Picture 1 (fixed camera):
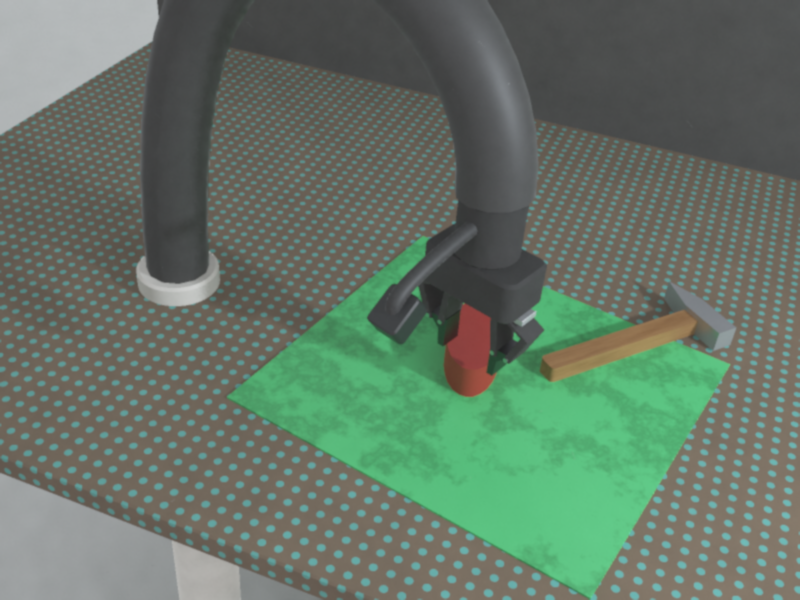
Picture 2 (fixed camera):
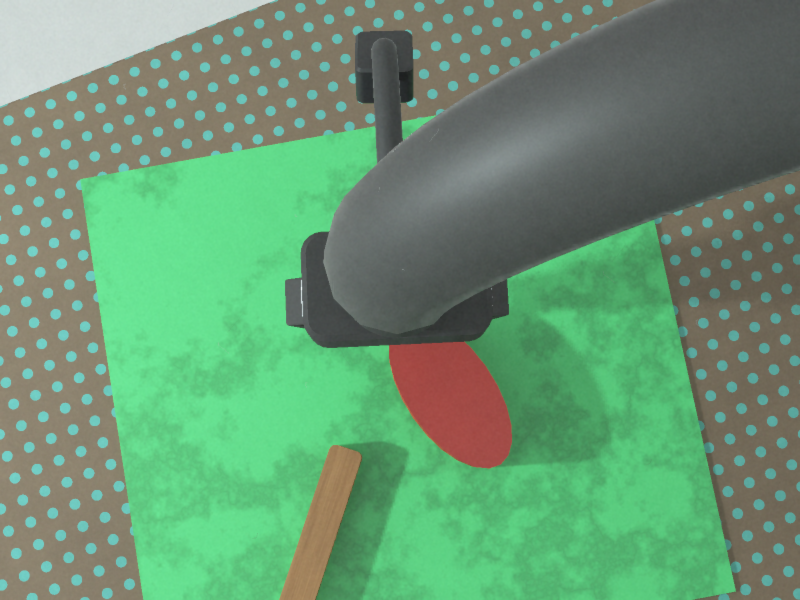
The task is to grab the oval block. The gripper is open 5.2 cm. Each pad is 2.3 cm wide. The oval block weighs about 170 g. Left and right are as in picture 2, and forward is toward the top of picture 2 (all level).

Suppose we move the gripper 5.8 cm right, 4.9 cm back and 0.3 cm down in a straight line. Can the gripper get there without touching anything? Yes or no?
Yes
